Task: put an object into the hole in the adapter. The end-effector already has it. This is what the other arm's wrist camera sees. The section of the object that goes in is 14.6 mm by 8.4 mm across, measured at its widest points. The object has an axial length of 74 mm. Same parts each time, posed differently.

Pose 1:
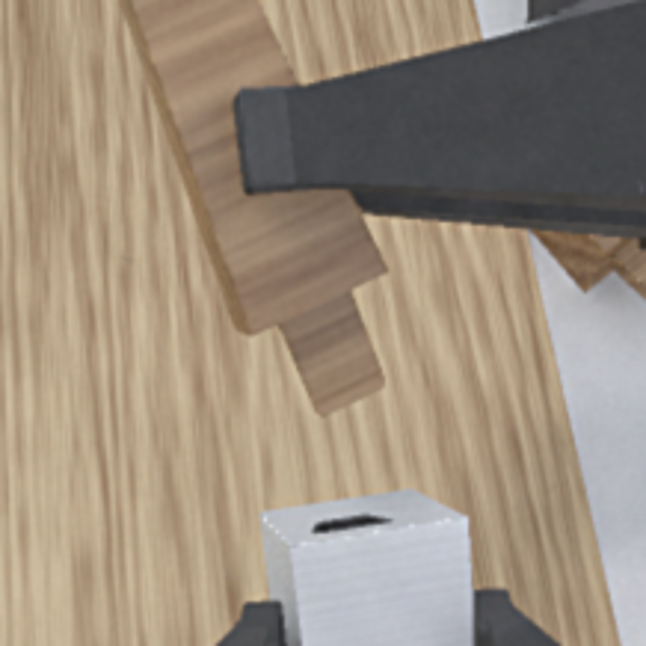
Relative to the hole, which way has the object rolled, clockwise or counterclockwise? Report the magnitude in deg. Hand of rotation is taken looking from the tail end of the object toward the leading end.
1 degree clockwise
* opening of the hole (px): x=348, y=523
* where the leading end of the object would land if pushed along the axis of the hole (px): x=360, y=521

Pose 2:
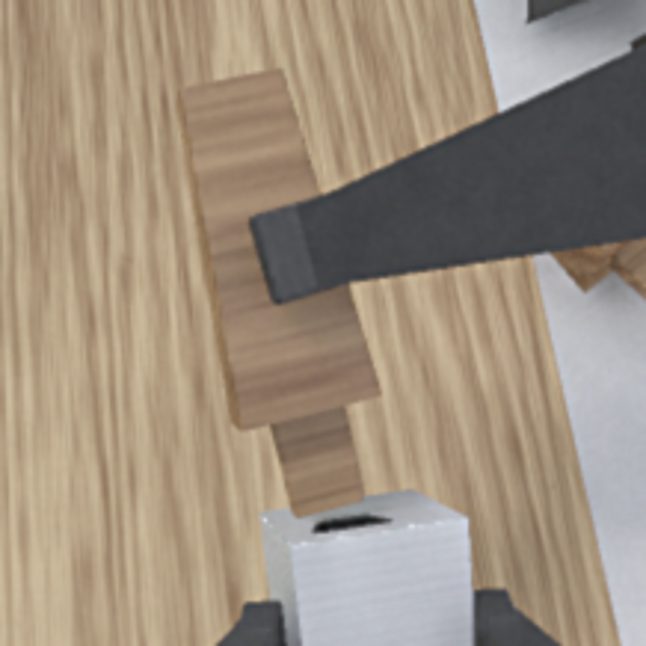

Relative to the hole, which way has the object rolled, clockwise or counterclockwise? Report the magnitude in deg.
3 degrees clockwise
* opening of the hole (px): x=348, y=523
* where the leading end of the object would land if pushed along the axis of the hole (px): x=328, y=524
